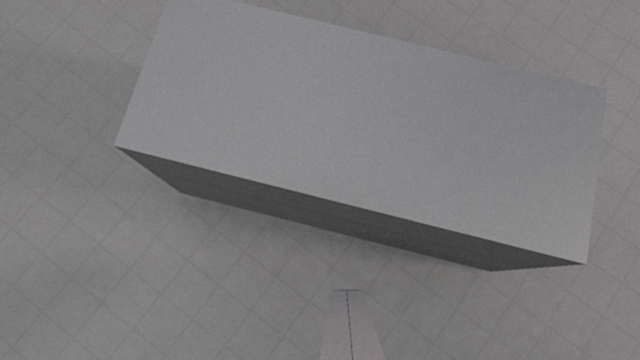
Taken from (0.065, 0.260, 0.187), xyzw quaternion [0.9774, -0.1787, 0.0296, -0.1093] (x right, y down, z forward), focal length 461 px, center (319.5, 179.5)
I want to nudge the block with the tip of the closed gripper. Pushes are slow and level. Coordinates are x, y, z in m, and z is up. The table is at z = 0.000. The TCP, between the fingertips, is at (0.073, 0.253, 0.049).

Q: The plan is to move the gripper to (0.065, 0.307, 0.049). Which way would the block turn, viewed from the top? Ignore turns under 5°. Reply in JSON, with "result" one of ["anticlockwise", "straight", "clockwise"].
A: {"result": "clockwise"}

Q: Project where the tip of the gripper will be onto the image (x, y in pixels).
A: (258, 142)
